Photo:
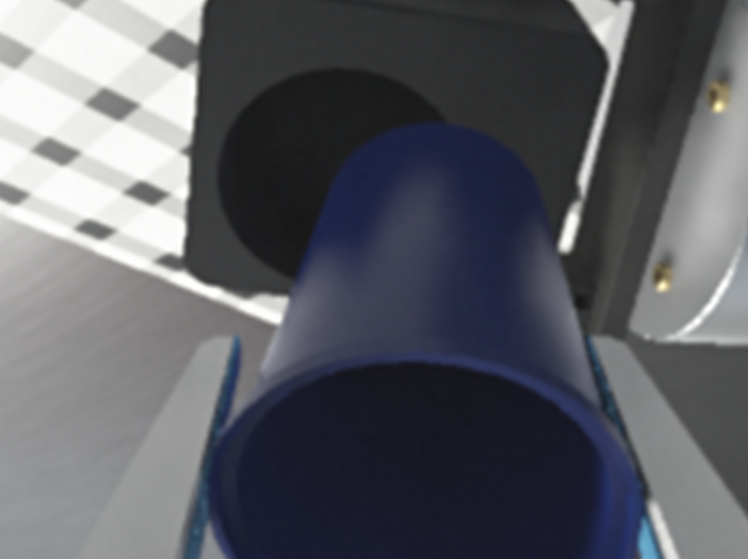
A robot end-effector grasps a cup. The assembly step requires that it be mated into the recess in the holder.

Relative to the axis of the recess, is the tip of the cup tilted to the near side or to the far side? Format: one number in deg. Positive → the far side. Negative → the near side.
-3
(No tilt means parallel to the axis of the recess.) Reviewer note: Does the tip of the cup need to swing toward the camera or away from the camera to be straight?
The tip needs to swing 3° away from the camera.
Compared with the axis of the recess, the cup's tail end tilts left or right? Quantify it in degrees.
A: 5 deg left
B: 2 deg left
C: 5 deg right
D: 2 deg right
A
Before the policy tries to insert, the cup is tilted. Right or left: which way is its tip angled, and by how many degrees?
Right, 5 degrees
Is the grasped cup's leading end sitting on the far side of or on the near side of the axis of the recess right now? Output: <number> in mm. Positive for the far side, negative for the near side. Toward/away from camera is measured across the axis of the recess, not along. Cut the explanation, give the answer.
+0.3
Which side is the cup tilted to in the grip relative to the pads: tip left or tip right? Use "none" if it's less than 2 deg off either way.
right
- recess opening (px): (341, 184)
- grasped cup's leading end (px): (435, 220)
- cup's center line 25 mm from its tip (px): (429, 329)
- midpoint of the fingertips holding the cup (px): (412, 348)
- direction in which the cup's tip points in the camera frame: [0.08, -0.47, 0.88]
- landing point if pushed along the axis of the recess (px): (431, 185)
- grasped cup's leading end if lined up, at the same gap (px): (338, 219)
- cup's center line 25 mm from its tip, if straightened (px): (446, 322)
